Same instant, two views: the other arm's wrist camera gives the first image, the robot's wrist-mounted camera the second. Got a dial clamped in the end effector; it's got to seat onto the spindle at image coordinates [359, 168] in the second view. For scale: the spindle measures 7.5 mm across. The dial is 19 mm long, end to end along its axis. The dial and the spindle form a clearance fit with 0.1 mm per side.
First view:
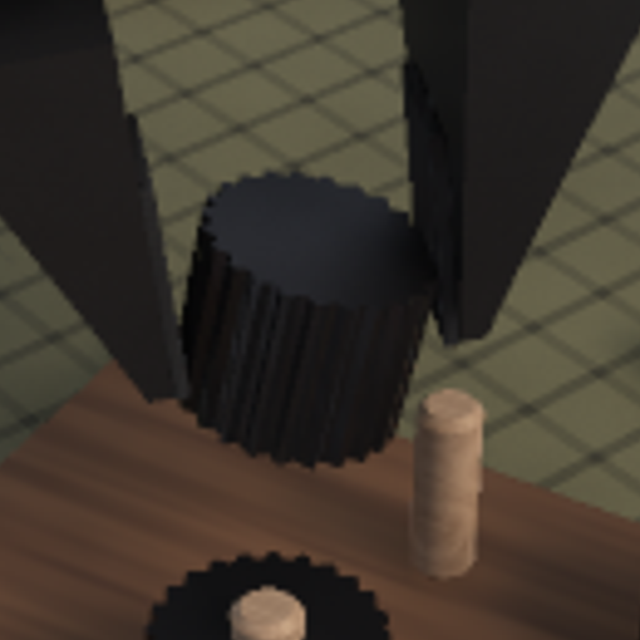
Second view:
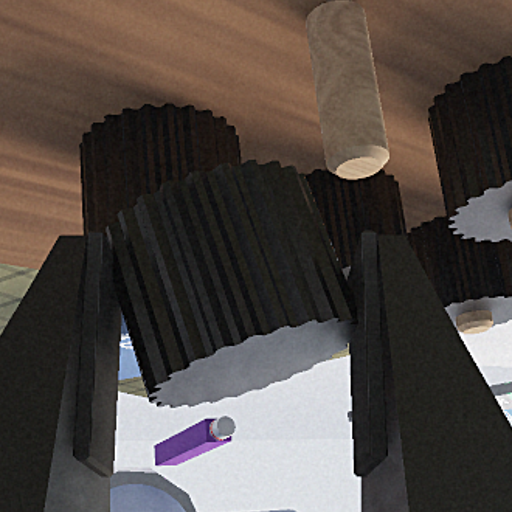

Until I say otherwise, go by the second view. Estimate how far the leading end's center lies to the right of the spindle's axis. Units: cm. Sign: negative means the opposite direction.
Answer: -1.85
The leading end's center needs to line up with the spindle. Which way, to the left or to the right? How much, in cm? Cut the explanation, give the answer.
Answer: 1.85 cm right
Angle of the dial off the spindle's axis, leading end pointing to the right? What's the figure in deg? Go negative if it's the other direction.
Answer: -13
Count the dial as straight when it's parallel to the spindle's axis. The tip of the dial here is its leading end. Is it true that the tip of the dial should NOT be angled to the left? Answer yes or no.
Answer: yes
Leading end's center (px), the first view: [285, 396]
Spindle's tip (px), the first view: [450, 404]
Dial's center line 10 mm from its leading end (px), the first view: [304, 314]
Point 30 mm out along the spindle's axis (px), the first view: [464, 148]
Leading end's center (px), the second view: [206, 218]
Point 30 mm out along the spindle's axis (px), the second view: [399, 419]
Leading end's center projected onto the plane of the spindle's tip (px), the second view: [203, 187]
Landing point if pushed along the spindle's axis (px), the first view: [285, 428]
